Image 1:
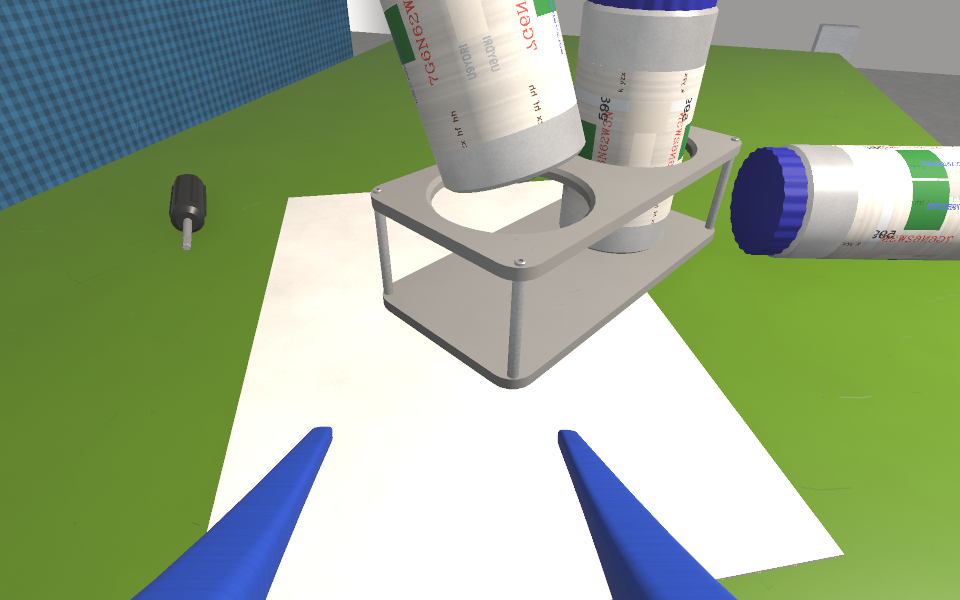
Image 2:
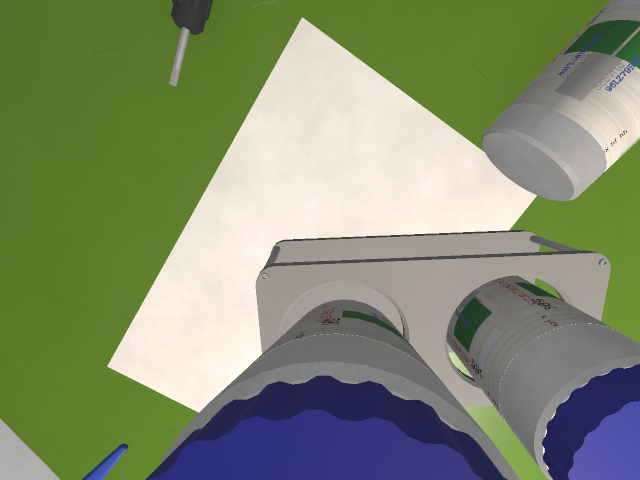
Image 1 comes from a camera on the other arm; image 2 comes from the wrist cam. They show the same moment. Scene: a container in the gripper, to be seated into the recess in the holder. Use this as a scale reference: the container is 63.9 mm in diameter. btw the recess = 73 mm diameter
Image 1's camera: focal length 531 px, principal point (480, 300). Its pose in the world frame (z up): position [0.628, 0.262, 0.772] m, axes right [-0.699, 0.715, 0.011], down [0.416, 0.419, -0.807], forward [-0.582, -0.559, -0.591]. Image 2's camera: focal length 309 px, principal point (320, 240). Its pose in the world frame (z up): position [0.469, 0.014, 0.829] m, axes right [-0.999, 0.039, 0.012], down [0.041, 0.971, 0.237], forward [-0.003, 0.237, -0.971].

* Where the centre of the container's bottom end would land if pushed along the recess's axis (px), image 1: (512, 193)
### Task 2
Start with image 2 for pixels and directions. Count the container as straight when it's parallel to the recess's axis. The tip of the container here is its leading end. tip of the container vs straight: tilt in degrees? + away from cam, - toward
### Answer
+21°
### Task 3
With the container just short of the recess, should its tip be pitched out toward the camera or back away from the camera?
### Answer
Out toward the camera
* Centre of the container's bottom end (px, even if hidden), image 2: (345, 358)
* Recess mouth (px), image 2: (343, 342)
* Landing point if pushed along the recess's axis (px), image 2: (343, 345)
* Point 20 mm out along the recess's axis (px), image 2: (346, 364)
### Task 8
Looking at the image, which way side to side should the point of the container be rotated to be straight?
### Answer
Left
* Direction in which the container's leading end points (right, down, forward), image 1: [0.30, 0.86, 0.42]
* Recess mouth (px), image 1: (510, 192)
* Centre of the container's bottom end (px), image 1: (514, 166)
